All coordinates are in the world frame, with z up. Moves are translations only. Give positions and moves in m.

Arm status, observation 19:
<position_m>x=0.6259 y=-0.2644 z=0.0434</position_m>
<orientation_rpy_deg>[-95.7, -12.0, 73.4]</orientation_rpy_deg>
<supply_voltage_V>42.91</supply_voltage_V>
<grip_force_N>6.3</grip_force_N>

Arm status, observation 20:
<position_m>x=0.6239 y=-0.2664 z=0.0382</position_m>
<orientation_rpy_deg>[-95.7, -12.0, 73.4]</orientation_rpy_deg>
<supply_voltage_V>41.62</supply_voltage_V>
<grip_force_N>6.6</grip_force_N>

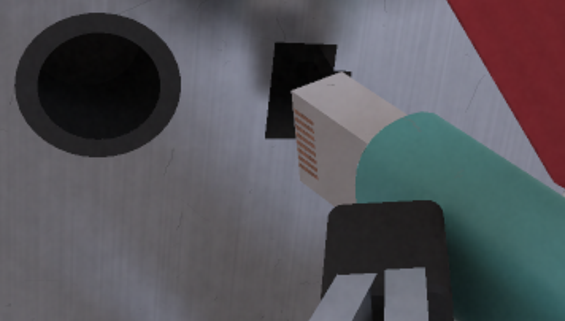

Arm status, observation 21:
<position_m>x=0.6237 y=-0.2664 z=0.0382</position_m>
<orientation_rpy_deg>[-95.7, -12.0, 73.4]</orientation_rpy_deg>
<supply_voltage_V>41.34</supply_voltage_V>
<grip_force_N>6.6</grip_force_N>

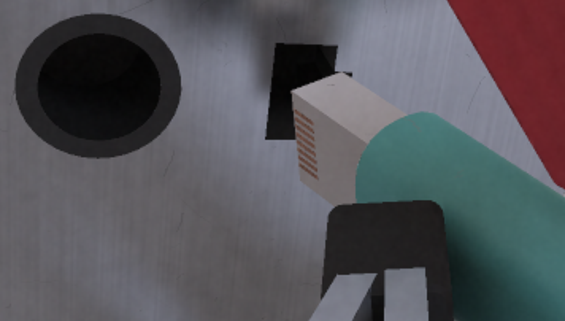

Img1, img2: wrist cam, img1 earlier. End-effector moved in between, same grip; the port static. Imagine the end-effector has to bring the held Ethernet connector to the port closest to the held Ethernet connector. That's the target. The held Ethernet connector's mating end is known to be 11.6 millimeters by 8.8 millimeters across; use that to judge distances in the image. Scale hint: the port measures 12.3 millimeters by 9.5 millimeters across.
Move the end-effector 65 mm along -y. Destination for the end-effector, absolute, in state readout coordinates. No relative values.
x=0.6237 y=-0.3314 z=0.0382

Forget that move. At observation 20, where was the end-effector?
x=0.6239 y=-0.2664 z=0.0382
